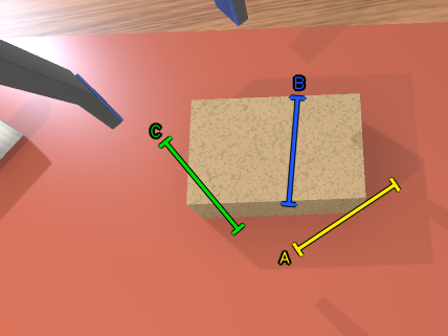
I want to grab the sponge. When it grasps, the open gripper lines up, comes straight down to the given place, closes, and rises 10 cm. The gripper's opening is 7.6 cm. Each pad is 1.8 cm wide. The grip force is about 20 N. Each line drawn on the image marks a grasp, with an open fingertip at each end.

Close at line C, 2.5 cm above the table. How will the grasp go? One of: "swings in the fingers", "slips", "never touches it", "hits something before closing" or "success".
slips
